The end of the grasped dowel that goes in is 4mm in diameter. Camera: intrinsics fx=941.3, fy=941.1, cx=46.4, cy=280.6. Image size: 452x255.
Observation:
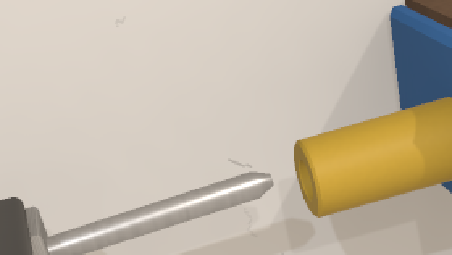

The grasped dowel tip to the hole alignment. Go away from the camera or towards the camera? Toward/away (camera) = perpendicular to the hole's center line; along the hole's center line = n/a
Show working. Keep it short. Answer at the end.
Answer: Tip at (271, 179), hole at (305, 179)
Gap along the axis ≈ 4.0 mm
Pushed straight in, it lands at (299, 171)
Its miss has a component of 4.0 px away from the camera
Scale that way ≈ 1.47 px/mm
Offset = 4.0 / 1.47 = 2.7 mm
Final answer: towards

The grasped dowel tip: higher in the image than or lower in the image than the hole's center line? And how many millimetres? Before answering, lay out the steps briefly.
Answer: Tip at (271, 179), hole at (305, 179)
Gap along the axis ≈ 4.0 mm
Pushed straight in, it lands at (299, 171)
Its miss has a component of 9.6 px up in the image
Scale that way ≈ 7.1 px/mm
Offset = 9.6 / 7.1 = 1.4 mm
Final answer: higher, 1.4 mm

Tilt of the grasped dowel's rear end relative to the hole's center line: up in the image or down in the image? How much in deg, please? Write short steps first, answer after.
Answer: Tip at (271, 179)
30 mm back along its center line: (71, 243)
If it were straight, that would be at (69, 237)
The difference has a component of 6.6 px down in the image
At about 6.87 px/mm, that's 6.6 / 6.87 = 1.0 mm
Its rear end leans asin(1.0 / 30) = 2° that way, so its tip points up in the image
Final answer: down, 2°

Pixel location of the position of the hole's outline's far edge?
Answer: (301, 180)

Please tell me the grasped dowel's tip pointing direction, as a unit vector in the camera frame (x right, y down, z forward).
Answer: [0.95, -0.30, -0.10]

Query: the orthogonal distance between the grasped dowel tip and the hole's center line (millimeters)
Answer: 3.1 mm
